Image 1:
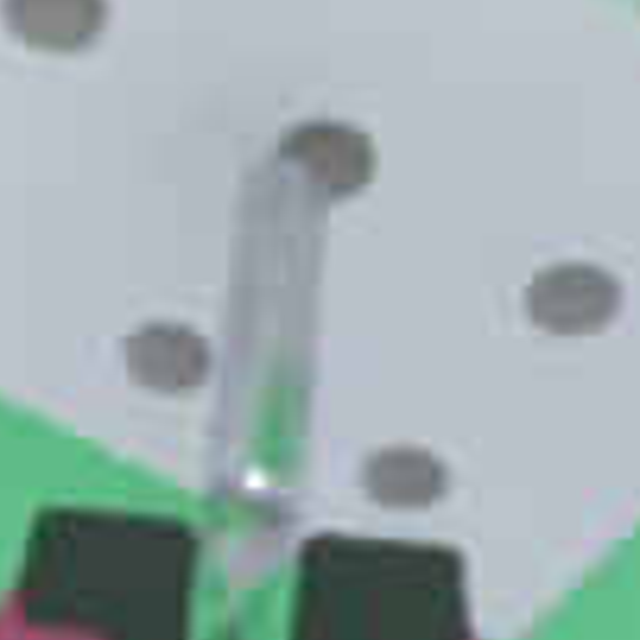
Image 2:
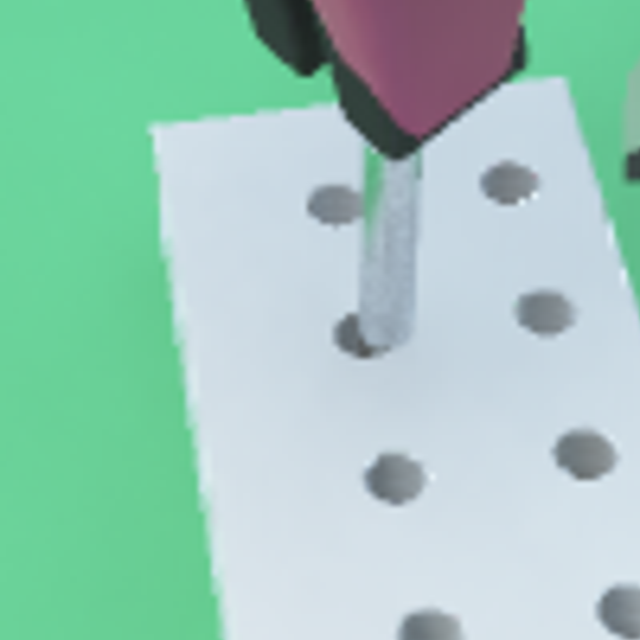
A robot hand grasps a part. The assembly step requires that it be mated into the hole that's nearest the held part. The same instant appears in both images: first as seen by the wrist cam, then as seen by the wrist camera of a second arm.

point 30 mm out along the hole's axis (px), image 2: (366, 119)

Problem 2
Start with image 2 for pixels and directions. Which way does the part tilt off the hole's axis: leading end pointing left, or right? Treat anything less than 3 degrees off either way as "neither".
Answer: neither
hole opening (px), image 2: (365, 333)
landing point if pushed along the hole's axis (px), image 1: (285, 173)
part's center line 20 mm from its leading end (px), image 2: (390, 194)
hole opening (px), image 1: (324, 164)
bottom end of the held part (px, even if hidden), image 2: (386, 331)
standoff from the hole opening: 1.8 mm

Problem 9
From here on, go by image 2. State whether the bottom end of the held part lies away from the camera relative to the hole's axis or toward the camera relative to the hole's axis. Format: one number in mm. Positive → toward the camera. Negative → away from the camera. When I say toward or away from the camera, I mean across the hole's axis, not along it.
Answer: 1.3

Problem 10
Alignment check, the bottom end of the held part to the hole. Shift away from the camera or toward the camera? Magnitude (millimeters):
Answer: away, 1.3 mm
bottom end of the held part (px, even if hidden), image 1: (284, 191)
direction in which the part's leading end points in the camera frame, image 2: [0.04, 0.60, 0.80]
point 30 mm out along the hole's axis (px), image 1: (308, 508)

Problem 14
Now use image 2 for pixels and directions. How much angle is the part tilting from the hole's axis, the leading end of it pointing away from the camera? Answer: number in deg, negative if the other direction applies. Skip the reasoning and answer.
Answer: 1
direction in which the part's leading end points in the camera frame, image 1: [0.06, -0.73, 0.68]
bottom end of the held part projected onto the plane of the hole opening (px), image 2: (386, 343)
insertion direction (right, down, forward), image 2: [0.05, 0.62, 0.79]
